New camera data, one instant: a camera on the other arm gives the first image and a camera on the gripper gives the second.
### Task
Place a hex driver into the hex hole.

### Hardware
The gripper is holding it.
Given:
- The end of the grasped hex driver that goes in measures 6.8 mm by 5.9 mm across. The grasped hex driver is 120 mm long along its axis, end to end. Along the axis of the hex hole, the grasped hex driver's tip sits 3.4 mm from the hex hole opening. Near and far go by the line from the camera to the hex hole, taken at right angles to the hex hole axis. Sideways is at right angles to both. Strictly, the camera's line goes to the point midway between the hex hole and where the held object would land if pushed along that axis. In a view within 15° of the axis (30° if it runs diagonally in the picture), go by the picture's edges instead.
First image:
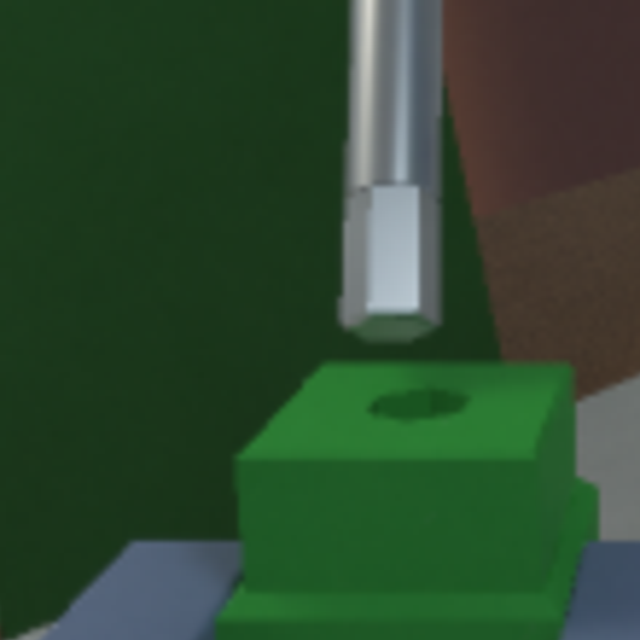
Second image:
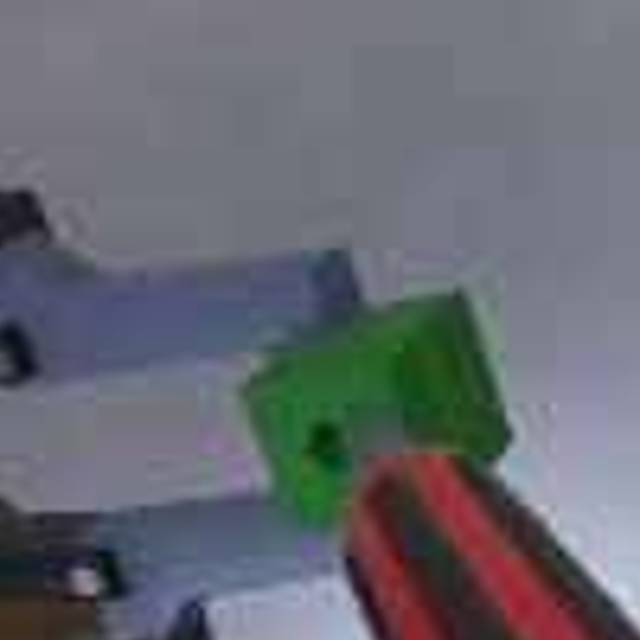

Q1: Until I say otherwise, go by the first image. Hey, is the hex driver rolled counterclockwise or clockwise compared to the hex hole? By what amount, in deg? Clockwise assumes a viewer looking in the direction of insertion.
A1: Unclear from this view: probably between 32 deg clockwise and 3 deg clockwise. I'd look again from closer, or from another side.
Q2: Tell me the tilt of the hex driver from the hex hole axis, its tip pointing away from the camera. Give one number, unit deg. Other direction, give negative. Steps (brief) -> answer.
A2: If it were straight, the hex driver would be seen about 75° from end-on
It's seen about 109° from end-on
Its rear end leans 109 - 75 = 34° away from the camera, so its tip points toward the camera
Answer: -34
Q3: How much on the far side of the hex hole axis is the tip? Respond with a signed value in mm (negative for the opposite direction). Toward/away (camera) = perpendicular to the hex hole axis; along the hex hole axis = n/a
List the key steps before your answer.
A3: The first image: tip at (389, 329), hex hole at (419, 404)
The second image: tip at (362, 425), hex hole at (334, 448)
Let g be the gap along the axis, d the offset away from the first image's camera, and s the offset to the right in the first image
s ≈ -1.8 mm
In the first image it looks 5.4 mm out along the axis: 0.95 g + 0.31 d = 5.4
In the second image it looks -4.0 mm out along the axis: 0.58 g - 0.79 d + 0.22 s = -4.0
Solving: g = 3.4 mm, d = 7.0 mm
Answer: 7.0
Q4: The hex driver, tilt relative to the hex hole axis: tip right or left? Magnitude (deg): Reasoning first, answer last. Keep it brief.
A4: Tip at (389, 329)
20 mm back along its center line: (395, 81)
If it were straight, that would be at (375, 51)
The difference has a component of 18.5 px right
At about 14.08 px/mm, that's 18.5 / 14.08 = 1.3 mm
Its rear end leans asin(1.3 / 20) = 4° that way, so its tip points left
Answer: left, 4 deg
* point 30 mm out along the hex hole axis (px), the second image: (206, 562)
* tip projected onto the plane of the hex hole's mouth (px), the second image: (374, 414)
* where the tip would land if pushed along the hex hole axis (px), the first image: (391, 375)
